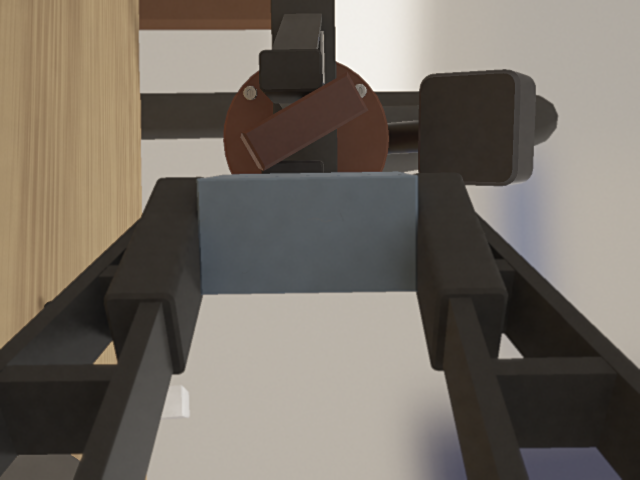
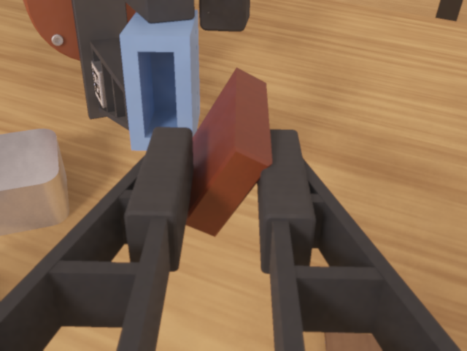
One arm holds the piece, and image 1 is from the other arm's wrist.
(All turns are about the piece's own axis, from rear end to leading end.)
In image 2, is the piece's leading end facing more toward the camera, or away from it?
Away
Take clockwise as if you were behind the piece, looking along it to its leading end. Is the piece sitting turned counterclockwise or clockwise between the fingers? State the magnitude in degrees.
Clockwise, 29°
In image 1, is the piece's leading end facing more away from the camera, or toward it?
Toward
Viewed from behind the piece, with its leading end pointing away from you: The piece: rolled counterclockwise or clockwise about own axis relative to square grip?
Clockwise
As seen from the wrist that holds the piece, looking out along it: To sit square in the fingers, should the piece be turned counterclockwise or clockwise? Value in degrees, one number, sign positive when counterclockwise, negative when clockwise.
29
